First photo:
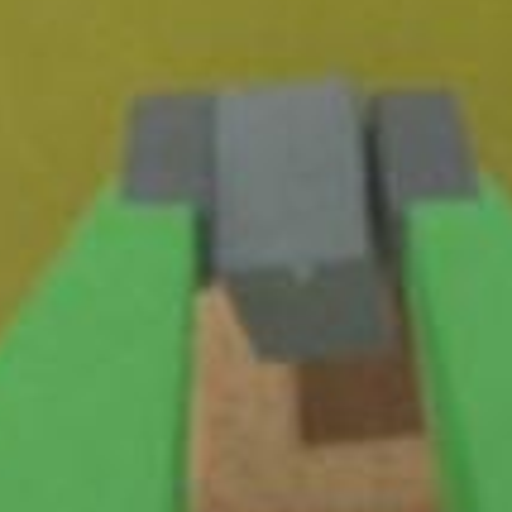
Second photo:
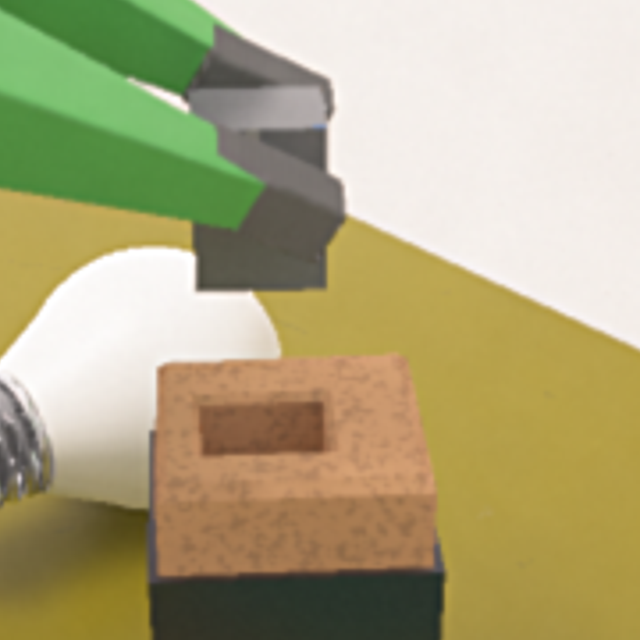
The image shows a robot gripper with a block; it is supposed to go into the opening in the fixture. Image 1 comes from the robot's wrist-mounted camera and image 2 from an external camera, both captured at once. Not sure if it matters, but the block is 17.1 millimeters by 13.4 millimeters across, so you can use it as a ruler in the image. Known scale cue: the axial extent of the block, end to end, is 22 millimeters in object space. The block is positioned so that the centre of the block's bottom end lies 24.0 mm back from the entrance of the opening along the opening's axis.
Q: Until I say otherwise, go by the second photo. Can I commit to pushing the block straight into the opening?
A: Yes. It's lined up and straight, so guide it straight in.
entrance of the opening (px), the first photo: (353, 353)
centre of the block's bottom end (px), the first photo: (323, 270)
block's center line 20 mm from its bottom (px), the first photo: (291, 180)
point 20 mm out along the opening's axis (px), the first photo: (328, 283)
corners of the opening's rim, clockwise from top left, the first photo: (289, 280), (406, 269), (425, 433), (297, 443)
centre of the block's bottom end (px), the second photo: (258, 268)
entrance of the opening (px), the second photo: (263, 422)
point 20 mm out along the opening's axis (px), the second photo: (261, 295)
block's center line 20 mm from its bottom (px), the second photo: (256, 125)
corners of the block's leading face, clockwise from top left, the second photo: (193, 247), (319, 244), (327, 290), (194, 294)
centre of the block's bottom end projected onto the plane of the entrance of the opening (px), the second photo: (261, 422)
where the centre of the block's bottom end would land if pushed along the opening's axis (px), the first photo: (354, 356)
